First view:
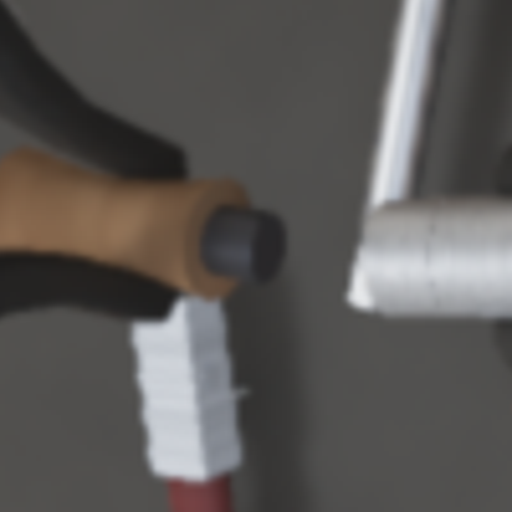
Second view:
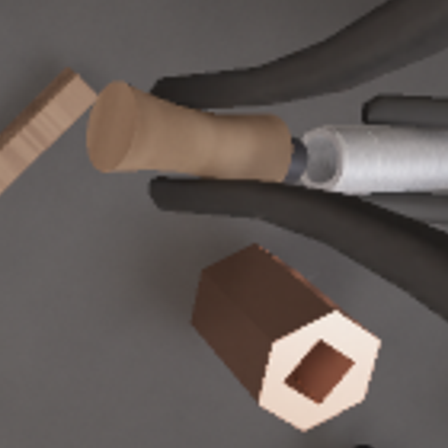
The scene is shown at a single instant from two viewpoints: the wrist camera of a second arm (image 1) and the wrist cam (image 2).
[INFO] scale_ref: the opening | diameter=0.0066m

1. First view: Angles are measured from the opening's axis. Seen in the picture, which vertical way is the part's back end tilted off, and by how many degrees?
Up, 9°
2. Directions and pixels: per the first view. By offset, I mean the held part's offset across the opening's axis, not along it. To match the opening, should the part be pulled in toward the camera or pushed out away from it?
Pushed out
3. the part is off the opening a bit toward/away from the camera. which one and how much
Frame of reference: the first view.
toward, 3.9 mm
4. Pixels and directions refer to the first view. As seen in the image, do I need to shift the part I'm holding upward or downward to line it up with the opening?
downward
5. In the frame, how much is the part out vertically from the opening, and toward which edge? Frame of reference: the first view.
0.7 mm, toward the top edge
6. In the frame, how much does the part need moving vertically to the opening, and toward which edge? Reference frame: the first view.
0.7 mm, toward the bottom edge
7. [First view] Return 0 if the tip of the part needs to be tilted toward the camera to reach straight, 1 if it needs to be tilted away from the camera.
1
